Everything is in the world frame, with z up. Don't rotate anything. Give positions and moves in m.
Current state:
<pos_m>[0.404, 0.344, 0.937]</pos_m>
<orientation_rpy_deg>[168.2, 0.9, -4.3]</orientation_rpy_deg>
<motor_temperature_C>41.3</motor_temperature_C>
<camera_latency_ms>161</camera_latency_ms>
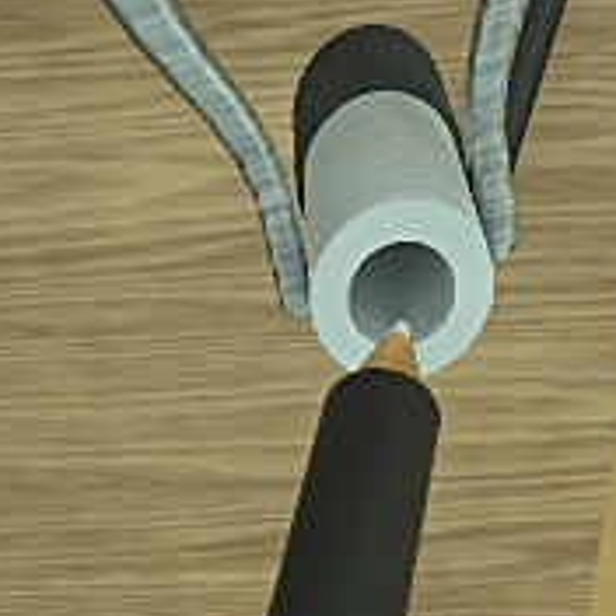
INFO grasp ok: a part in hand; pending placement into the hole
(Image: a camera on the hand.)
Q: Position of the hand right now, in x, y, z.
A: [0.404, 0.344, 0.937]
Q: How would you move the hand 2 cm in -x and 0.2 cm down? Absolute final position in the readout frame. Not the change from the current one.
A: [0.384, 0.344, 0.935]
